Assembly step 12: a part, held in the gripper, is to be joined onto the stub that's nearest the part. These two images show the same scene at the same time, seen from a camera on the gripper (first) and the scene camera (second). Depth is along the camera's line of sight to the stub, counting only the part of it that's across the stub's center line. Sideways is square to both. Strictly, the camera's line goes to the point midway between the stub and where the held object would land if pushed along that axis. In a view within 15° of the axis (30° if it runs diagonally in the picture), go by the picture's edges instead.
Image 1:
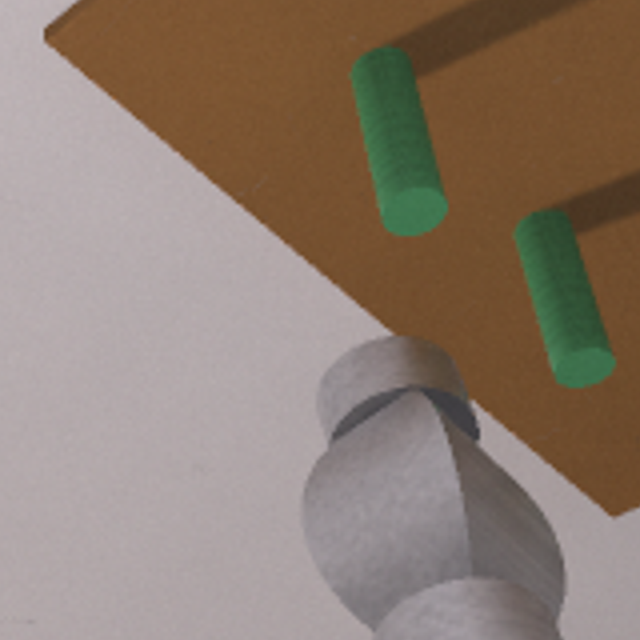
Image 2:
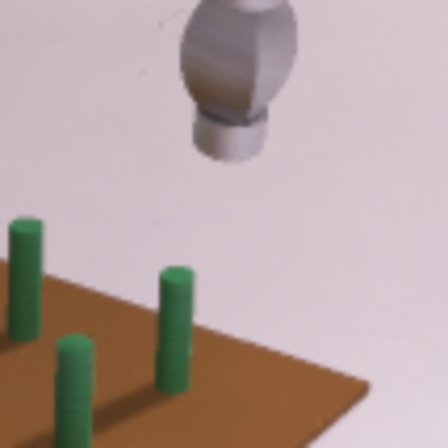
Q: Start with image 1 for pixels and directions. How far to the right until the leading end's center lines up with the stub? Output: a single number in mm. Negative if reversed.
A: 6.9
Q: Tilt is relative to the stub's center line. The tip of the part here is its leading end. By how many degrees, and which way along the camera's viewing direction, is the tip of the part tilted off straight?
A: 11° away from the camera
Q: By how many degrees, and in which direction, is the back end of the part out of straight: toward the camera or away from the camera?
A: 11°, toward the camera
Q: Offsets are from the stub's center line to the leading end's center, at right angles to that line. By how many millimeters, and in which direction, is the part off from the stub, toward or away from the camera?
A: 5.8 mm toward the camera
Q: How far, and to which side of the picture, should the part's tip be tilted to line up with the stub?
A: 3° to the right
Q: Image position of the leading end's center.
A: (387, 392)
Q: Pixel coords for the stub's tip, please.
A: (414, 212)
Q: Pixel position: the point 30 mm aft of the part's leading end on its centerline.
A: (447, 592)
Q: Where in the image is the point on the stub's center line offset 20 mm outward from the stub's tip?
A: (444, 336)
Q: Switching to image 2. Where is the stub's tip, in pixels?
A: (177, 274)
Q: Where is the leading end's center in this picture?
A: (227, 142)
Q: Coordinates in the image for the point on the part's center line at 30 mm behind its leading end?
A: (242, 17)
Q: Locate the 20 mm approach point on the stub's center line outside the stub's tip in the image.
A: (182, 186)
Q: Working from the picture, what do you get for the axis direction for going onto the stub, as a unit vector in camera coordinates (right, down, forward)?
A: [-0.07, 0.94, 0.33]
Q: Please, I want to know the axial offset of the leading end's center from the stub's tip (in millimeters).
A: 30.9 mm
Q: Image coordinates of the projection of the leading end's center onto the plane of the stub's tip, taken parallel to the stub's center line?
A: (220, 278)
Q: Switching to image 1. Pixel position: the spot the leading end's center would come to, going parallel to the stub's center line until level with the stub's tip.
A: (346, 192)
